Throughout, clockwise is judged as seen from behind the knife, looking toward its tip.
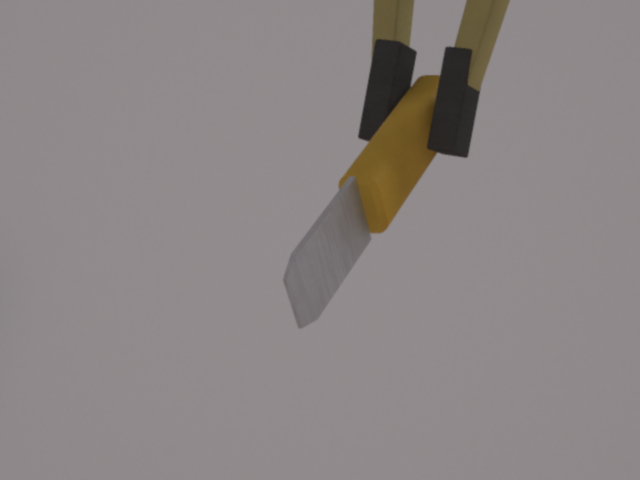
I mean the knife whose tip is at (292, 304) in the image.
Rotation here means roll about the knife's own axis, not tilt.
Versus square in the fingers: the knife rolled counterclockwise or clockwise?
clockwise
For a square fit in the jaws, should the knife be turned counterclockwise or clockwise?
counterclockwise
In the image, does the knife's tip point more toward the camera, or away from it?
toward
